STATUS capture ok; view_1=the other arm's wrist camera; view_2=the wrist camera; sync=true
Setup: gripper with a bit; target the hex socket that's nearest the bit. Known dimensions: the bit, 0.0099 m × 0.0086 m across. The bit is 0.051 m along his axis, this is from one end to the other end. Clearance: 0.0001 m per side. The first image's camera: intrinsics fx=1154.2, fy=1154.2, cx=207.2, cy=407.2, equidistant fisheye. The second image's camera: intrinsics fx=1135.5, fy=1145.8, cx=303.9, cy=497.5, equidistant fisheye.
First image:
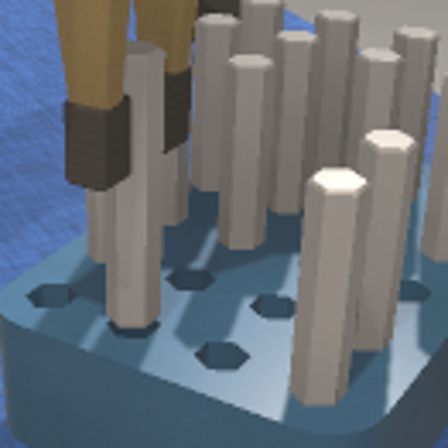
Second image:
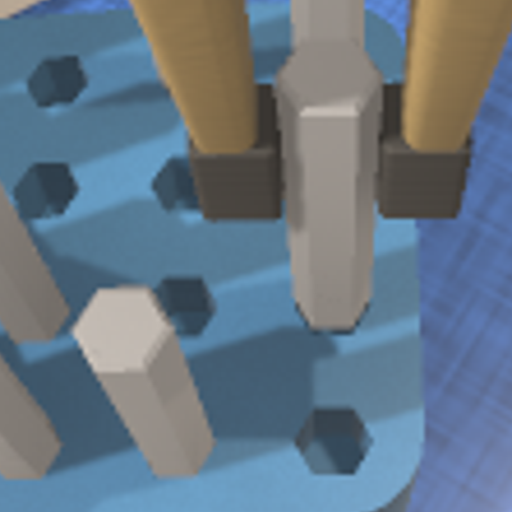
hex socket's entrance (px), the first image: (133, 324)
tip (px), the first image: (133, 316)
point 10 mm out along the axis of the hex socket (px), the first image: (133, 276)
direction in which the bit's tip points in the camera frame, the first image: [-0.03, 0.81, 0.59]
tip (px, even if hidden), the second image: (332, 299)
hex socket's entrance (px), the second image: (332, 304)
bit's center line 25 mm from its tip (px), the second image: (330, 207)
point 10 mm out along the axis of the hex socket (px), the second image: (331, 272)
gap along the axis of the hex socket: 1.7 mm
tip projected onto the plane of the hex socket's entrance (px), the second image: (332, 304)
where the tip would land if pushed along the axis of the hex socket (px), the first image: (133, 324)
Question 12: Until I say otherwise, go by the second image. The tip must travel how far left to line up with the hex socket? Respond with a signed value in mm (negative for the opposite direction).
0.0
